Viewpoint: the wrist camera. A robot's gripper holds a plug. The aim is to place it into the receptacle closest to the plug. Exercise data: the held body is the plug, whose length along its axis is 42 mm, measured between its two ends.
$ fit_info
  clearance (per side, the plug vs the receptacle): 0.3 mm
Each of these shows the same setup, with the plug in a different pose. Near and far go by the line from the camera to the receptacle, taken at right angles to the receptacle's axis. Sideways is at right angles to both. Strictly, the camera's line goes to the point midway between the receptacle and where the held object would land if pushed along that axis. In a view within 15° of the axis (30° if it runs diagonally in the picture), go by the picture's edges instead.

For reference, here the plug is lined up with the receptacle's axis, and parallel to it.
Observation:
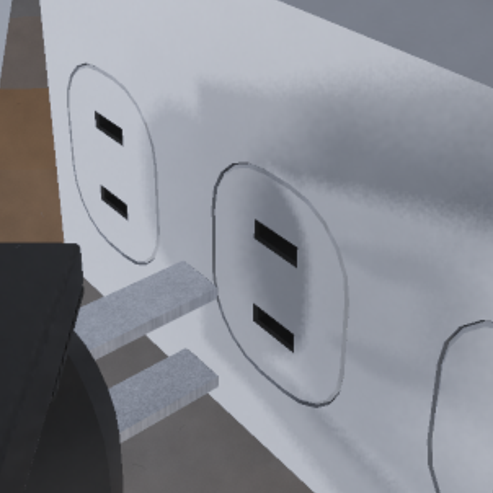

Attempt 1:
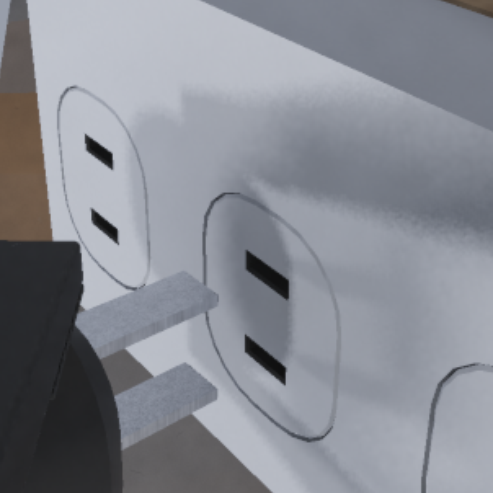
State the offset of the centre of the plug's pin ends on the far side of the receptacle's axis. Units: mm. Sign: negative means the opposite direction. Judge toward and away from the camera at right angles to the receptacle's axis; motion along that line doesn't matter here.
1.1
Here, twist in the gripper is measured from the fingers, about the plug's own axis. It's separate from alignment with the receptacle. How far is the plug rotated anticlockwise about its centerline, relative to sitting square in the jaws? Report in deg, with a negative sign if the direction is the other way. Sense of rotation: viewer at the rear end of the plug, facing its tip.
3
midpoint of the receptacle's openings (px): (265, 318)

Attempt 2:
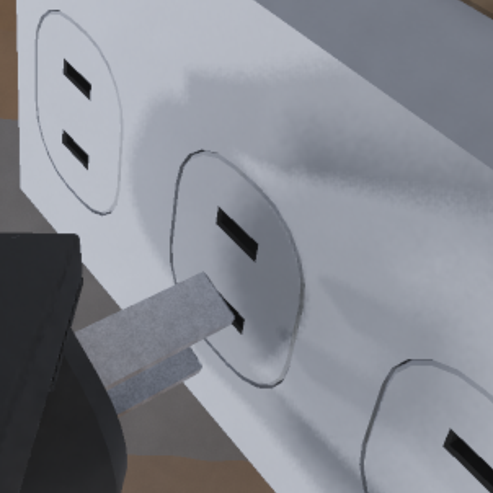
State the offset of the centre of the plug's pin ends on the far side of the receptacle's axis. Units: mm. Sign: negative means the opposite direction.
-3.1
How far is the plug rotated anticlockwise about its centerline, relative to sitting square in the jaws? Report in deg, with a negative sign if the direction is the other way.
-28
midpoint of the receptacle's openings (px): (230, 271)

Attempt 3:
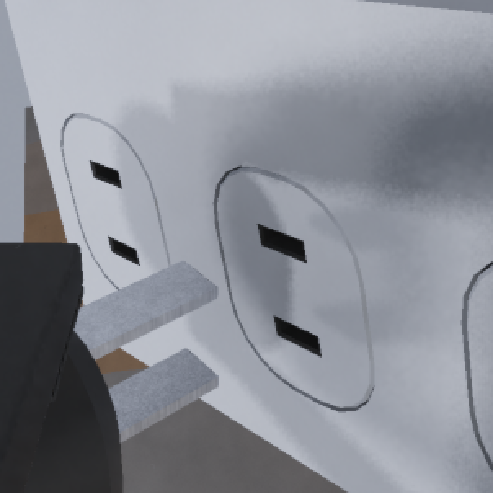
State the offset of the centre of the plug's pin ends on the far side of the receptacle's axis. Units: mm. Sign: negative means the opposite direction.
3.6
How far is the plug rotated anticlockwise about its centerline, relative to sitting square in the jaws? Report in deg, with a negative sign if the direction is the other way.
0
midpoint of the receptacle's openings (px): (289, 290)

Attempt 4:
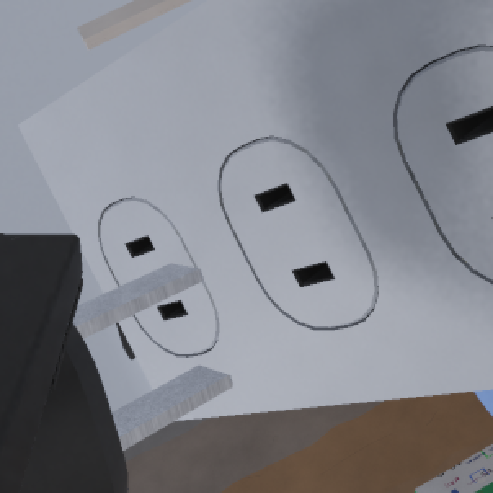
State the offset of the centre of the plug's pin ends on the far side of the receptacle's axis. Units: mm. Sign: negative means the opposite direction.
-12.5
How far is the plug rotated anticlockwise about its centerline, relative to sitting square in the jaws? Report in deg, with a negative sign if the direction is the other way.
24
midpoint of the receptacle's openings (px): (293, 236)
